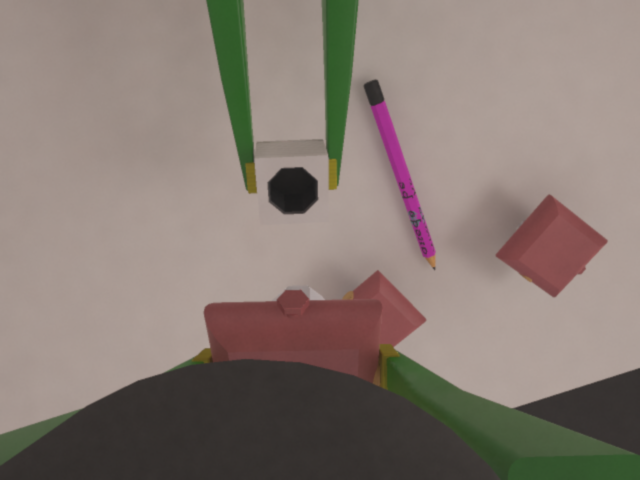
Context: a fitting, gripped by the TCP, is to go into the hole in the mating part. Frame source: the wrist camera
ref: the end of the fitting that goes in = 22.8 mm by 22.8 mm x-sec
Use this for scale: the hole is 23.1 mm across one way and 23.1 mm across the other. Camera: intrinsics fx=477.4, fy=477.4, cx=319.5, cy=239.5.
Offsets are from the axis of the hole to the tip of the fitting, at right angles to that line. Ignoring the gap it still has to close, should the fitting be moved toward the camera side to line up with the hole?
Yes
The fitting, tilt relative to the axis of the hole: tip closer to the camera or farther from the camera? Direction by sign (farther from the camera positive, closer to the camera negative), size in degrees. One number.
-6
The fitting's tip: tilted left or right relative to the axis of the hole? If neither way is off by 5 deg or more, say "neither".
neither
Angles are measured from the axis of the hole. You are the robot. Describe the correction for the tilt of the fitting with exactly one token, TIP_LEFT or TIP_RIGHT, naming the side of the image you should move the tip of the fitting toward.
TIP_LEFT
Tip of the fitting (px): (298, 302)
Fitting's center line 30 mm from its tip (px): (297, 359)
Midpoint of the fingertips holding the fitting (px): (298, 366)
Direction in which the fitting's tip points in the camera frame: [-0.02, -0.55, 0.83]
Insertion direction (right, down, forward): [-0.08, -0.46, 0.88]
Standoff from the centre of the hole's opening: 65 mm
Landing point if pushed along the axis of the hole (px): (293, 231)
